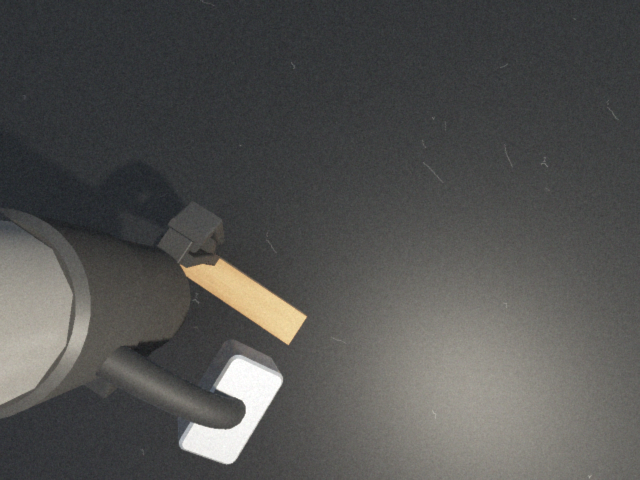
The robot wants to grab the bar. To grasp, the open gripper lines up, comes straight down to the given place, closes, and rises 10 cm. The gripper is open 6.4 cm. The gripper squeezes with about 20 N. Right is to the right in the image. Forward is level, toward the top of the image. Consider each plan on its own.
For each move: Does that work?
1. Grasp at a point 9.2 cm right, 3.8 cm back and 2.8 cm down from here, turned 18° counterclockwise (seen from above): No.
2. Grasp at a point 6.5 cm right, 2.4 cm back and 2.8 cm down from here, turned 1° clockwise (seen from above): Yes.
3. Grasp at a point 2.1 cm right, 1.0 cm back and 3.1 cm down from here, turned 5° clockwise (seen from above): No.
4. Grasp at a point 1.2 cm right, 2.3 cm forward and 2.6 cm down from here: Yes.
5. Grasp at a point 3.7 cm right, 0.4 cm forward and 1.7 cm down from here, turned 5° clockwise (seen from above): No.
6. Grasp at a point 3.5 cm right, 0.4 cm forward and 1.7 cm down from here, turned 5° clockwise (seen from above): No.
